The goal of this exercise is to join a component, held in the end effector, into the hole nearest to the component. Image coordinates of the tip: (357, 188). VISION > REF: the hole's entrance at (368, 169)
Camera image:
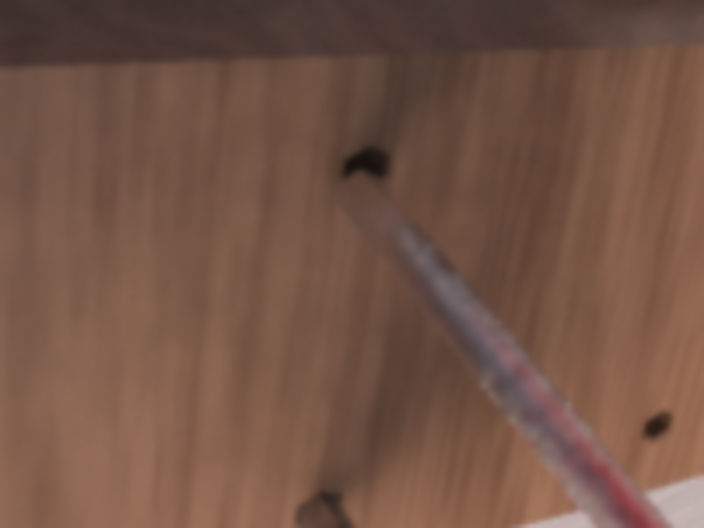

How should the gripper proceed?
Shift the component 1.9 mm to the right. Then guide it straight in.
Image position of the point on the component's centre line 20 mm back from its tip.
(451, 304)
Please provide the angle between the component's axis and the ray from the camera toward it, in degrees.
40
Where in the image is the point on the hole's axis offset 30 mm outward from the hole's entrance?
(516, 346)
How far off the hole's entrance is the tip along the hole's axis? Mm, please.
1.3 mm
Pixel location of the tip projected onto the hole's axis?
(374, 176)
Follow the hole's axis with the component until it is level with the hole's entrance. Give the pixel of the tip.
(351, 181)
